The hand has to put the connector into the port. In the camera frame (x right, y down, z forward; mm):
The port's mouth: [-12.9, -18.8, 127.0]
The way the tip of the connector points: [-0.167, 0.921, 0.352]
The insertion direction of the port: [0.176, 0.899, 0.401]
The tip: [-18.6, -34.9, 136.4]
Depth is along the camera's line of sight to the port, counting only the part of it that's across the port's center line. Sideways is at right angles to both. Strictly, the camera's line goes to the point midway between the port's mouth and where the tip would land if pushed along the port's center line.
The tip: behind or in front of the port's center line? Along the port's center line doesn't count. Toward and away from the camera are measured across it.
behind
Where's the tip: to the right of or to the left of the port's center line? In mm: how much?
1.4 mm left
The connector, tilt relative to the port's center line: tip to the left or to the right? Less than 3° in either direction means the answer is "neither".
left
